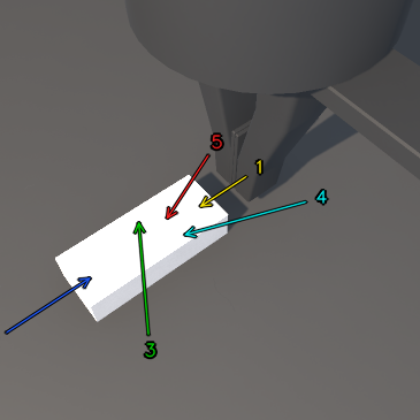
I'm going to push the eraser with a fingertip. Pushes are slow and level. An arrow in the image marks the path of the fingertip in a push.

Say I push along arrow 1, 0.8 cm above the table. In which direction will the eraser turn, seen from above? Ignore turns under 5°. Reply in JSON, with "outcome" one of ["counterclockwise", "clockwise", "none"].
{"outcome": "none"}
